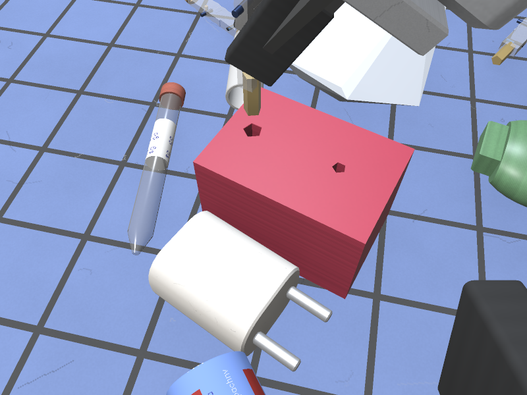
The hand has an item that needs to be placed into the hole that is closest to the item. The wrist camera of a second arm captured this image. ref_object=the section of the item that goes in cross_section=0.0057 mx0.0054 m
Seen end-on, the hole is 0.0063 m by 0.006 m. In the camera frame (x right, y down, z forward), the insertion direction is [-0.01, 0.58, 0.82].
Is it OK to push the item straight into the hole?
Yes. It's lined up and straight, so guide it straight in.
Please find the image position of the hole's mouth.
[252, 130]
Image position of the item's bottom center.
[252, 110]
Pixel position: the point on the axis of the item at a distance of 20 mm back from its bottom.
[251, 61]
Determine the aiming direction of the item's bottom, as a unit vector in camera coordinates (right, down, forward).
[-0.01, 0.57, 0.82]
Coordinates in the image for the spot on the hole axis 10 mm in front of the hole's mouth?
[252, 109]
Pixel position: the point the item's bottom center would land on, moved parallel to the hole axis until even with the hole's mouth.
[253, 130]
